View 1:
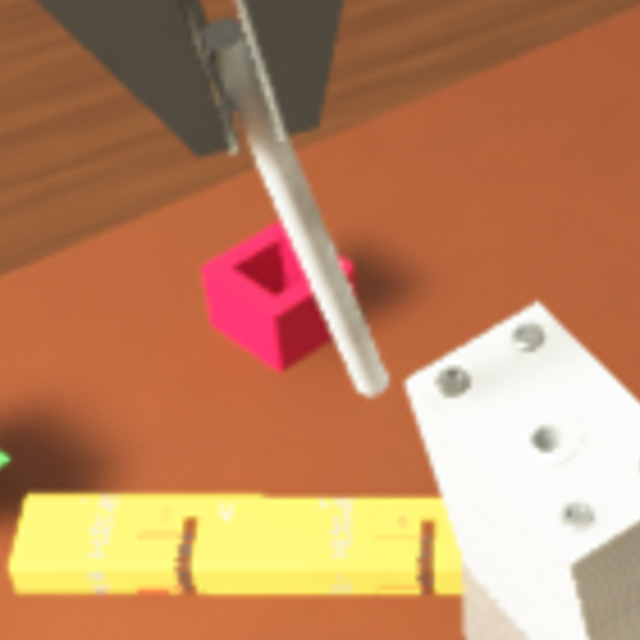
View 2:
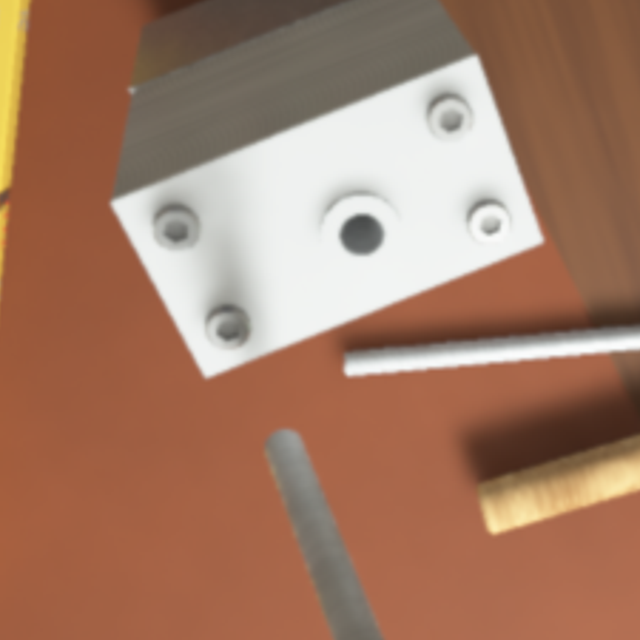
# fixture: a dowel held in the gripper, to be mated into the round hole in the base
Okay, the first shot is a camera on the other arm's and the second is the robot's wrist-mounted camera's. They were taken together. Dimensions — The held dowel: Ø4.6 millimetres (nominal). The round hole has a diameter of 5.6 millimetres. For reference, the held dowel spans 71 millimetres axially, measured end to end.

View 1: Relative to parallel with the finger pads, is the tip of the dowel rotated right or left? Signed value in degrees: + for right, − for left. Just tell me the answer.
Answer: 3

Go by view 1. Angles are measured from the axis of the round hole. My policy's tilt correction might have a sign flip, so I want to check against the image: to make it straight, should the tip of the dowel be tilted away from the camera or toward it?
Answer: The tip should be tilted toward the camera.

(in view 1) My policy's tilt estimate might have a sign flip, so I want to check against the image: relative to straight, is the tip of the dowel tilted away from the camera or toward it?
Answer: The tip is tilted away from the camera.

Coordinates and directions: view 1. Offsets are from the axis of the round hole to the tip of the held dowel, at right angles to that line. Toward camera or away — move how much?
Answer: 11 mm toward the camera.

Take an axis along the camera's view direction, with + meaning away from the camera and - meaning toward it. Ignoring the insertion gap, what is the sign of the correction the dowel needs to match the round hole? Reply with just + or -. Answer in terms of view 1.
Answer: -
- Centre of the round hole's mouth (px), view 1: (548, 438)
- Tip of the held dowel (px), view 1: (372, 381)
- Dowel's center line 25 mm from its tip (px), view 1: (329, 280)
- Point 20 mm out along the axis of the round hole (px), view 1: (526, 346)
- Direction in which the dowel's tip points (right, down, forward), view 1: [0.09, 0.41, 0.91]
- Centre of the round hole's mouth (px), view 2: (362, 235)
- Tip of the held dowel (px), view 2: (283, 446)
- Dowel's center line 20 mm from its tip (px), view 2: (319, 539)
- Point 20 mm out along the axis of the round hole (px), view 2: (380, 302)
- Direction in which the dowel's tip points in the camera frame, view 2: [-0.33, -0.49, 0.81]
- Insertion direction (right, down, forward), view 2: [-0.19, -0.48, 0.86]
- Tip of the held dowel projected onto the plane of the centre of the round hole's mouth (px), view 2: (279, 407)
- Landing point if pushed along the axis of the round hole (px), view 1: (387, 424)

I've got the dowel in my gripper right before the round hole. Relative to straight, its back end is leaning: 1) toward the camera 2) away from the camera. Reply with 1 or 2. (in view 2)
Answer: 2

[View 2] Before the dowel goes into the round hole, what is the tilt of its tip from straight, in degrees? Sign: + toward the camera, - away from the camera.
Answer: +3°
